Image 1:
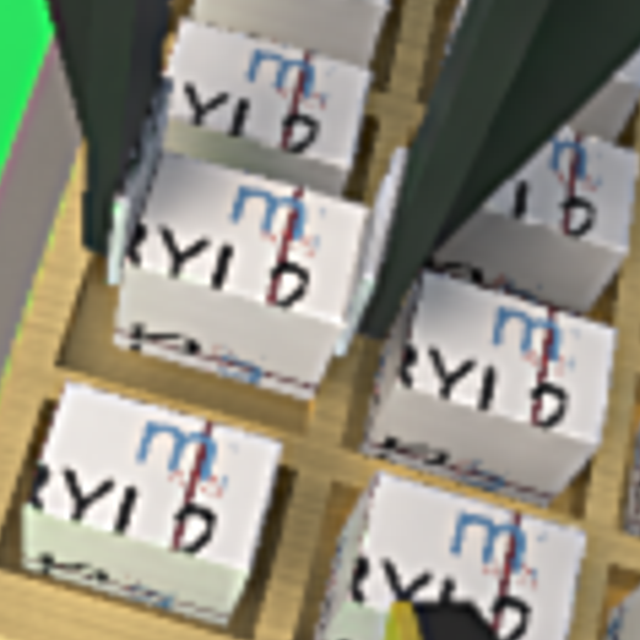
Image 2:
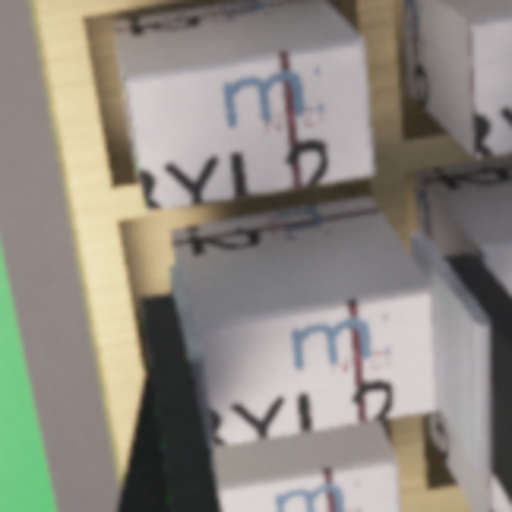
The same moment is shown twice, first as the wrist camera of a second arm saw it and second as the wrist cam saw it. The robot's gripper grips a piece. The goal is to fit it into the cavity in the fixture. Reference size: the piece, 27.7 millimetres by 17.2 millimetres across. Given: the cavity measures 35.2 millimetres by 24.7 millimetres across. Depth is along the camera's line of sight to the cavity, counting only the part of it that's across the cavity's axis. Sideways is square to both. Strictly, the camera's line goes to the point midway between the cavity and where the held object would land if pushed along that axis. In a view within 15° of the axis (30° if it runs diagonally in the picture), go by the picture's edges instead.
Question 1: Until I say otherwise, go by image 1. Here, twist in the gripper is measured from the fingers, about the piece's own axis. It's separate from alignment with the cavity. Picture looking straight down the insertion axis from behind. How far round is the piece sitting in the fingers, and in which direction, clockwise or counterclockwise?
1.9° counterclockwise
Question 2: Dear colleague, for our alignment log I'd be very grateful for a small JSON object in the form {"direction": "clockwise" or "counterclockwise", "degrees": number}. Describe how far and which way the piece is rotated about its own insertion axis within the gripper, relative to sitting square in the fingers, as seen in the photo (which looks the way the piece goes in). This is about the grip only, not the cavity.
{"direction": "counterclockwise", "degrees": 1.9}
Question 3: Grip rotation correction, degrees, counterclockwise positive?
-1.9°
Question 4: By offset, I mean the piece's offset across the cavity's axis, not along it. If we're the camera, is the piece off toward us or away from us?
away from us
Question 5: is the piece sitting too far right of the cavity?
yes
